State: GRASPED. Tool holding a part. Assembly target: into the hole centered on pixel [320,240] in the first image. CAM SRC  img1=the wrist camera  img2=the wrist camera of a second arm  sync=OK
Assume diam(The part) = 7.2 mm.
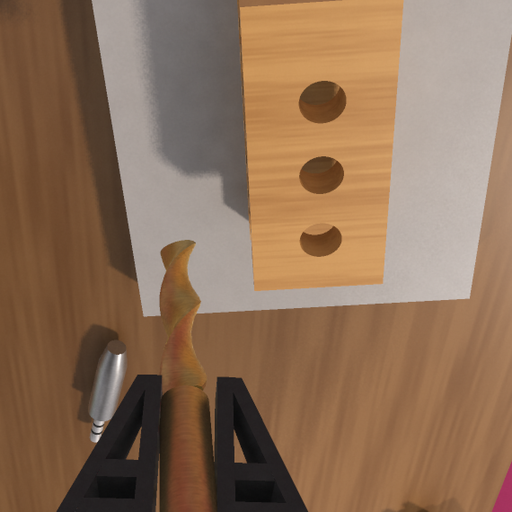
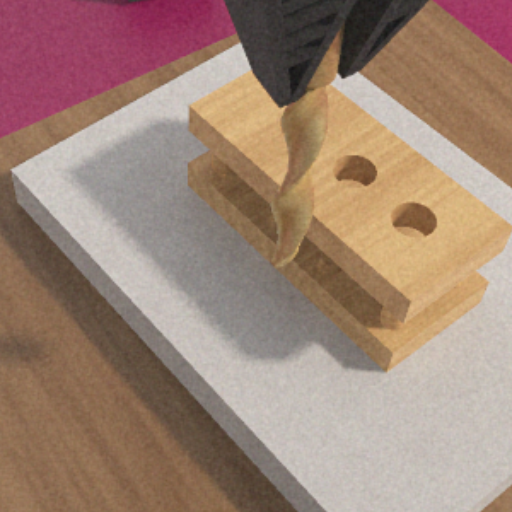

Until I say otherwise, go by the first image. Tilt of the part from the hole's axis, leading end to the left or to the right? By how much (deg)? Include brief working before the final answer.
Leading end at (178,248)
50 mm back along its center line: (186,465)
If it were straight, that would be at (164,483)
The difference has a component of 24.7 px to the right
At about 7.54 px/mm, that's 24.7 / 7.54 = 3.3 mm
Its tail end leans asin(3.3 / 50) = 4° that way, so its leading end points to the left
So: left, 4 degrees
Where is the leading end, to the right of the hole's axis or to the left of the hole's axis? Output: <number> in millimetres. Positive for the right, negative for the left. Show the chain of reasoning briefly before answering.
Leading end at (178,248), hole at (320,240)
Gap along the axis ≈ 6.7 mm
Pushed straight in, it lands at (179,227)
Its miss has a component of 140.0 px to the left
Scale that way ≈ 4.99 px/mm
Offset = 140.0 / 4.99 = 28.1 mm
So: -28.1
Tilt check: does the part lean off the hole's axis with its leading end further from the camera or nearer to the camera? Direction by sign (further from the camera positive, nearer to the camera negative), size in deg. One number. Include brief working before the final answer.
If it were straight, the part would be seen about 38° from end-on
It's seen about 35° from end-on
Its tail end leans 38 - 35 = 3° nearer to the camera, so its leading end points further from the camera
So: 3
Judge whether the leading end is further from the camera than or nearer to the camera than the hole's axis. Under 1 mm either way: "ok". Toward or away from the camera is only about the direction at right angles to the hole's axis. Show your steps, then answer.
The first image: leading end at (178,248), hole at (320,240)
The second image: leading end at (285,254), hole at (413,219)
Let g be the gap along the axis, d the offset away from the first image's camera, and s the offset to the right in the first image
s ≈ -28.0 mm
In the first image it looks -3.7 mm out along the axis: 0.62 g + 0.77 d + 0.12 s = -3.7
In the second image it looks -11.8 mm out along the axis: 0.66 g - 0.37 d + 0.66 s = -11.8
Solving: g = 6.8 mm, d = -5.9 mm
So: nearer
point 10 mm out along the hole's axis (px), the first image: (327,272)
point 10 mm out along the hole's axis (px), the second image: (424,184)
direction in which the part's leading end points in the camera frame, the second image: [0.02, 0.66, 0.75]
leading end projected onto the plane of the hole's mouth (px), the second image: (281,277)
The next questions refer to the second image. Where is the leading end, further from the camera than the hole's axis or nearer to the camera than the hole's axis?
nearer
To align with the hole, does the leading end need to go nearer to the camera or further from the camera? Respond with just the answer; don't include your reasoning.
further
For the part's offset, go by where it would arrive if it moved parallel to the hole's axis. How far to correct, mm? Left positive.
-20.7 mm
